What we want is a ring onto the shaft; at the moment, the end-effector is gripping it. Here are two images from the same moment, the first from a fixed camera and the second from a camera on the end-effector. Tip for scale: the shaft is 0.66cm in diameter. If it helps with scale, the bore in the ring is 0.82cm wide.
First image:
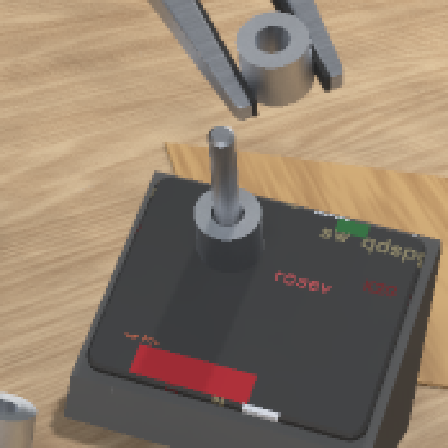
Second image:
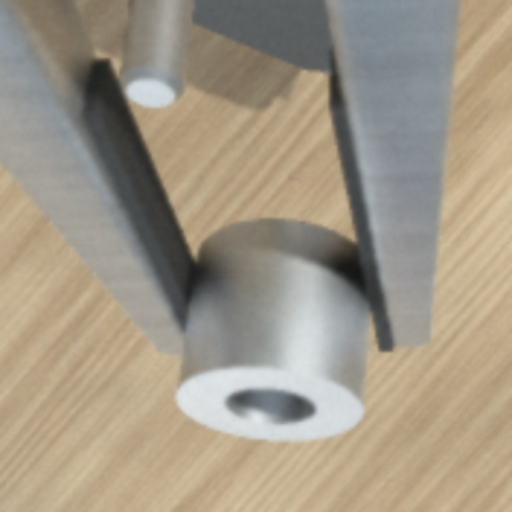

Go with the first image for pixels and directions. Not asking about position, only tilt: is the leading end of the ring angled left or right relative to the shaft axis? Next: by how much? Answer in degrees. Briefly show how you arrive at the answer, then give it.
Leading end at (278, 79)
10 mm back along its center line: (274, 52)
If it were straight, that would be at (276, 52)
The difference has a component of 2.2 px left
At about 4.39 px/mm, that's 2.2 / 4.39 = 0.5 mm
Its tail end leans asin(0.5 / 10) = 3° that way, so its leading end points right
Answer: right, 3°

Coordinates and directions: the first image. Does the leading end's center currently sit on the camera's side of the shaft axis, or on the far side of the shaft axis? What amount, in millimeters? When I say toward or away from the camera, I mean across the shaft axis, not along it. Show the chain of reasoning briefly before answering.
The first image: leading end at (278, 79), shaft at (221, 134)
The second image: leading end at (285, 262), shaft at (150, 93)
Let g be the gap along the axis, d the offset away from the first image's camera, and s the offset to the right in the first image
s ≈ 14.2 mm
In the first image it looks 11.8 mm out along the axis: 0.6 g + 0.8 d - 0.01 s = 11.8
In the second image it looks 14.0 mm out along the axis: 0.82 g - 0.57 d + 0.01 s = 14.0
Solving: g = 17.9 mm, d = 1.5 mm
Answer: far side, 1.5 mm
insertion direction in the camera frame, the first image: [0.17, 0.65, 0.74]
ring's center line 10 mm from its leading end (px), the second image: (275, 358)
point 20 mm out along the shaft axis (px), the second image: (130, 270)
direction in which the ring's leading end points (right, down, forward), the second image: [0.04, -0.87, 0.49]
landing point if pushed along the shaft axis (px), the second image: (293, 106)
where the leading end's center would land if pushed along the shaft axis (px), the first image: (280, 125)
